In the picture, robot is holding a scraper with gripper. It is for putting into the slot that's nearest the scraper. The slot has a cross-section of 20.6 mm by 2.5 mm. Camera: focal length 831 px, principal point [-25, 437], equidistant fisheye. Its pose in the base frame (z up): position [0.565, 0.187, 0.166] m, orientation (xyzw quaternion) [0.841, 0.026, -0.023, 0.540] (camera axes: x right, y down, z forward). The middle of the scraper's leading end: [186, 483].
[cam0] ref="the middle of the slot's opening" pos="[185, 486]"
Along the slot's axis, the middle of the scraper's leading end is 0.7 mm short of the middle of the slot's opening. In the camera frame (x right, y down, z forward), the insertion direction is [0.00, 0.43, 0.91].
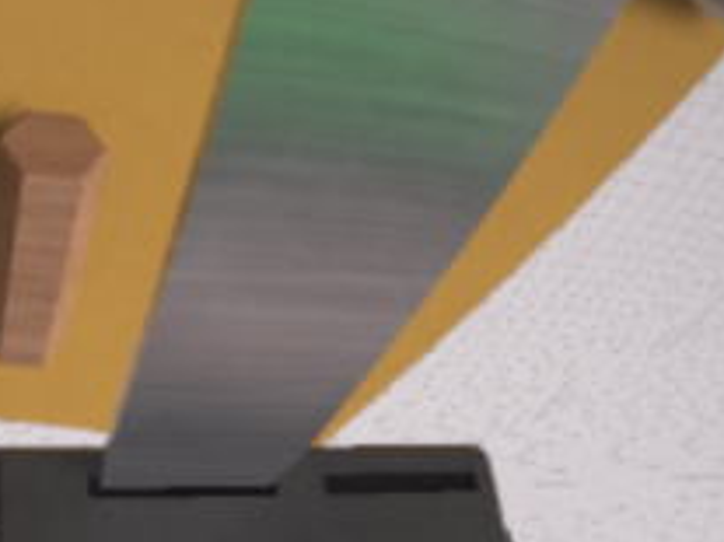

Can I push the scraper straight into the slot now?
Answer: Yes. It's lined up and straight, so guide it straight in.

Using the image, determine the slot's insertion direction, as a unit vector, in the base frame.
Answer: [0.02, -1.00, 0.01]

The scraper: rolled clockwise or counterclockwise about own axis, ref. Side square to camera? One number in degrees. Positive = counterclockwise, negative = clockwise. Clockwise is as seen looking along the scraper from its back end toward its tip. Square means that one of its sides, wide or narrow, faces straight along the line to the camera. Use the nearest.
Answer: 35

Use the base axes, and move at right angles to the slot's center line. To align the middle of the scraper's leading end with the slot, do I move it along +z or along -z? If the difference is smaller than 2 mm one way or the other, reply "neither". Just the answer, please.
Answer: neither

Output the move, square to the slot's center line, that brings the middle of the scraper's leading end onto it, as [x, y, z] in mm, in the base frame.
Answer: [0.0, 0.0, 0.0]

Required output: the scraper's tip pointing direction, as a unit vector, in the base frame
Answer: [0.02, -1.00, 0.01]
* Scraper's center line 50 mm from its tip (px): [382, 126]
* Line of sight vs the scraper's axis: 26°
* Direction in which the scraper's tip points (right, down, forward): [0.00, 0.43, 0.90]
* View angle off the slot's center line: 26°
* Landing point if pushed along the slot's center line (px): [185, 486]
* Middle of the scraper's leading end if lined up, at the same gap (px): [186, 483]
